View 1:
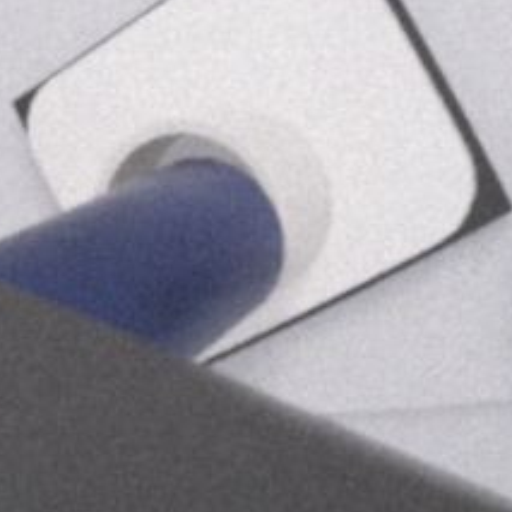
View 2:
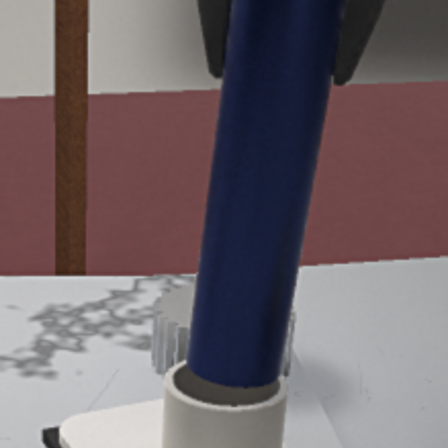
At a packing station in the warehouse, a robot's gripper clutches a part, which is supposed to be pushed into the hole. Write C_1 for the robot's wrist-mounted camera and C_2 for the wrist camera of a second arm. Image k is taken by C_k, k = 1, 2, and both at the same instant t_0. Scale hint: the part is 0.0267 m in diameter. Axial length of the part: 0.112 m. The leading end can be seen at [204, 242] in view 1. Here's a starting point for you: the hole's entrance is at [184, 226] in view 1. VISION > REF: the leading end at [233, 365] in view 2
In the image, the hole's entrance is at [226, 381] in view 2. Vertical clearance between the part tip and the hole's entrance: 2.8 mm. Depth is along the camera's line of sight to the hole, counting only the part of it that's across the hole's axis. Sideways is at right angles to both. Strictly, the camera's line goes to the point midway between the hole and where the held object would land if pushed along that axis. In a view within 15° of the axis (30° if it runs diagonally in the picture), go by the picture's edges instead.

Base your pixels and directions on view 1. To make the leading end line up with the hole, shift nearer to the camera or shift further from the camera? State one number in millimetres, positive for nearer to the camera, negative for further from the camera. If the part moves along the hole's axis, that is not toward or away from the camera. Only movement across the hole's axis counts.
-4
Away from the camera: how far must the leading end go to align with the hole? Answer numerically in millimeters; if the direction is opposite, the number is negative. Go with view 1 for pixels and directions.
4
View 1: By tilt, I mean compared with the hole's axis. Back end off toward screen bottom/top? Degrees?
Toward screen bottom, 3°
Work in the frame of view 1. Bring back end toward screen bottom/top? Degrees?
Toward screen top, 3°
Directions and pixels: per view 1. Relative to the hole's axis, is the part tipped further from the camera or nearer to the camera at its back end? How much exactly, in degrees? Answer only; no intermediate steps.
Further, 2°
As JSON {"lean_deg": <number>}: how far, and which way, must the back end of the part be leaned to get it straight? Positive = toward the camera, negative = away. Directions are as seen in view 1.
{"lean_deg": 2}
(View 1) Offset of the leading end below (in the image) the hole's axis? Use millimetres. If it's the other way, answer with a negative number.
3
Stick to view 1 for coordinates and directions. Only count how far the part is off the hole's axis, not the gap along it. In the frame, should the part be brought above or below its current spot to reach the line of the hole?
Above
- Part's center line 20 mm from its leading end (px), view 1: [150, 275]
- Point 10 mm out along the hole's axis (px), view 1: [158, 237]
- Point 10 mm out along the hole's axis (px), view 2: [228, 348]
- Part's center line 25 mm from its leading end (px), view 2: [245, 283]
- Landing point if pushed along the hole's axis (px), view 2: [232, 374]
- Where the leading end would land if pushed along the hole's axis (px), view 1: [211, 238]
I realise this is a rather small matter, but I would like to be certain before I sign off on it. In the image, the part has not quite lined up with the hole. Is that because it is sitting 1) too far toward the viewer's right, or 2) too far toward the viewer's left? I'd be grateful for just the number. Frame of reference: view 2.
1
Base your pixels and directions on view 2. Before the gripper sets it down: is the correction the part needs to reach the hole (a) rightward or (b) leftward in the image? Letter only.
b
